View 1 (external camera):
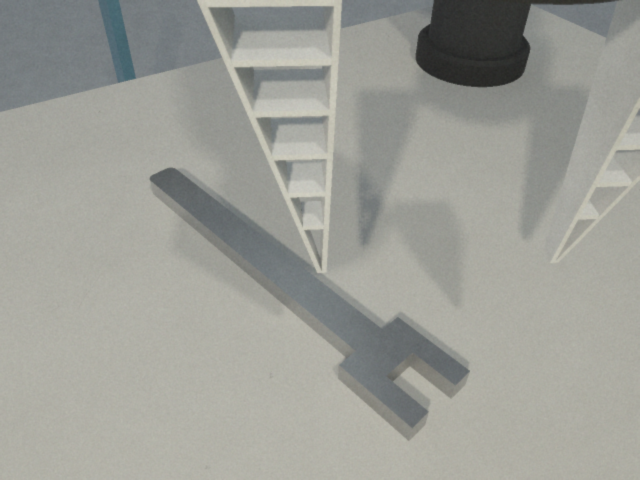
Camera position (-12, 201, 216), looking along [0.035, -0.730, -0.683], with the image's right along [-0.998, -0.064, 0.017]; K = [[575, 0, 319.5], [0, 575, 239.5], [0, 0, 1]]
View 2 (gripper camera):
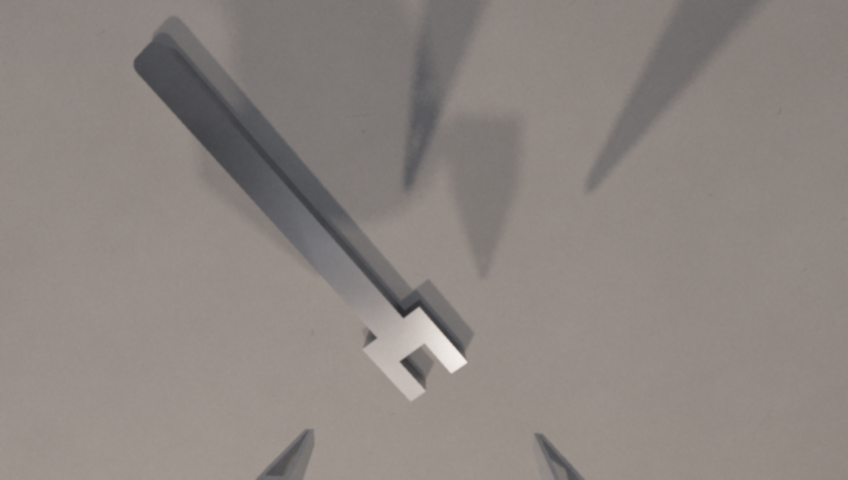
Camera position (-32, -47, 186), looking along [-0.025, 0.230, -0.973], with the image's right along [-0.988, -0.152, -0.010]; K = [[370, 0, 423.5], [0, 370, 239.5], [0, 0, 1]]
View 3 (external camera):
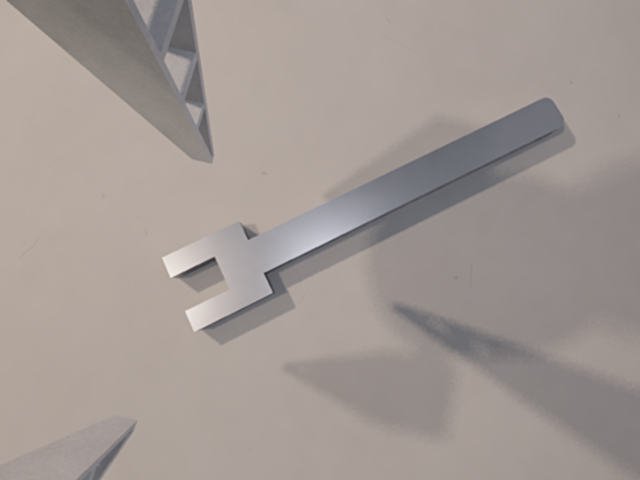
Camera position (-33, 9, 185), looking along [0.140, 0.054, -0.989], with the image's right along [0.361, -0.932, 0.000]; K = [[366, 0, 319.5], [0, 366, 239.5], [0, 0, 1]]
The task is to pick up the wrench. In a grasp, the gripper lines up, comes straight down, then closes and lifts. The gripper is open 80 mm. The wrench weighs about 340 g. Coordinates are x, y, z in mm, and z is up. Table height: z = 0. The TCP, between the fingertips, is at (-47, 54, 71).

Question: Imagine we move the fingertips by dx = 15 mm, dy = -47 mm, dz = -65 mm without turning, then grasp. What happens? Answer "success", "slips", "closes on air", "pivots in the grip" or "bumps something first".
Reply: bumps something first

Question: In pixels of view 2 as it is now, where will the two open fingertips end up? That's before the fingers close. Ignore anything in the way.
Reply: (330, 258) and (489, 261)

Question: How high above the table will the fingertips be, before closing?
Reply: 7 mm

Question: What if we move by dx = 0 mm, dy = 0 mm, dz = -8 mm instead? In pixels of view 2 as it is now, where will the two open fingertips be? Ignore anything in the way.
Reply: (320, 420) and (526, 424)

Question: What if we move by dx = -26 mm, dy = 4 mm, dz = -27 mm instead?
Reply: (390, 406) and (572, 409)

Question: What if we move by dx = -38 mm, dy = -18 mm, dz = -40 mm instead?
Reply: (425, 350) and (598, 354)

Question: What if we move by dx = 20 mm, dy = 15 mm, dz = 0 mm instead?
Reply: (258, 463) and (471, 468)

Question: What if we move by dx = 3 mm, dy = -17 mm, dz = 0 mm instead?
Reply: (309, 394) and (534, 398)

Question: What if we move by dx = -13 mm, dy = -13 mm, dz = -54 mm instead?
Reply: (374, 338) and (534, 340)
